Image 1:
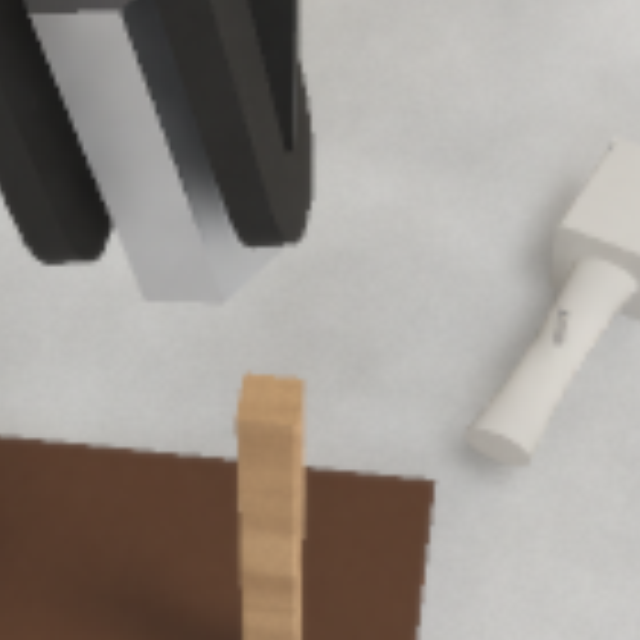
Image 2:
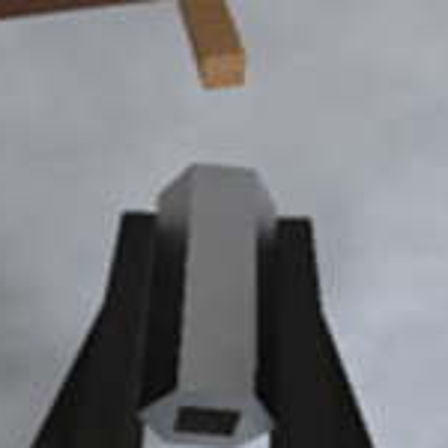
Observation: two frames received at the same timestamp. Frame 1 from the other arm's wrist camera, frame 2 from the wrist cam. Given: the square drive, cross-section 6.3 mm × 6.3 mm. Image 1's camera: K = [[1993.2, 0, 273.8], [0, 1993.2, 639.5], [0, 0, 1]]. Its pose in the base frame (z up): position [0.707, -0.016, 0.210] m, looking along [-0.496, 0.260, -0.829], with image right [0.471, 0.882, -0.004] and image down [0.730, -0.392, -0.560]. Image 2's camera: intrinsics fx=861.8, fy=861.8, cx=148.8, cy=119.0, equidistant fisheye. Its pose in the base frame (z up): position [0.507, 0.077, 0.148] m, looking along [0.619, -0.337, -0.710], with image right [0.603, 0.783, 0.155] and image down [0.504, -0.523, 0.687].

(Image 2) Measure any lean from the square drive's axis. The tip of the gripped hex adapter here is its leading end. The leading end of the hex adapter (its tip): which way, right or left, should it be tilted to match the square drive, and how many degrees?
Left, 13°
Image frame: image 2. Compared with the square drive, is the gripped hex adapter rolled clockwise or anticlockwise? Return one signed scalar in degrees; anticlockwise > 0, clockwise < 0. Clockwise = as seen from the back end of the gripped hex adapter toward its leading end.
-7
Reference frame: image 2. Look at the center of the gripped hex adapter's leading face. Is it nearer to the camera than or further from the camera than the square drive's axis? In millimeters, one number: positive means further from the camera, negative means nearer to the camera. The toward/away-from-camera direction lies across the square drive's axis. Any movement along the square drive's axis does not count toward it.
0.6
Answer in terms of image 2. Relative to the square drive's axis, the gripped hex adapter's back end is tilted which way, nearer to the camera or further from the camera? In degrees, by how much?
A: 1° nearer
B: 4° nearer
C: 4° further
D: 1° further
B
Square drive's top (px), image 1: (270, 399)
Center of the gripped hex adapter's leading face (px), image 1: (204, 252)
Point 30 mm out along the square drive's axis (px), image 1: (268, 177)
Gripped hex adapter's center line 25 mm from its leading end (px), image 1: (125, 30)
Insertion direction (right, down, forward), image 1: [0.00, 0.56, 0.83]
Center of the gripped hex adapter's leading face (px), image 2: (217, 199)
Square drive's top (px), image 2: (224, 72)
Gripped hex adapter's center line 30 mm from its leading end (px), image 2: (208, 405)
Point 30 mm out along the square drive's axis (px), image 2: (276, 230)
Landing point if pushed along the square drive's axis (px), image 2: (186, 87)
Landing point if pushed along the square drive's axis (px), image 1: (211, 408)
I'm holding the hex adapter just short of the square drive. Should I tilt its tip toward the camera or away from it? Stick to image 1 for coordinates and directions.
Away from the camera.
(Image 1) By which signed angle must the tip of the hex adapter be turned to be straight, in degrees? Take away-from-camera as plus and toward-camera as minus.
+3°
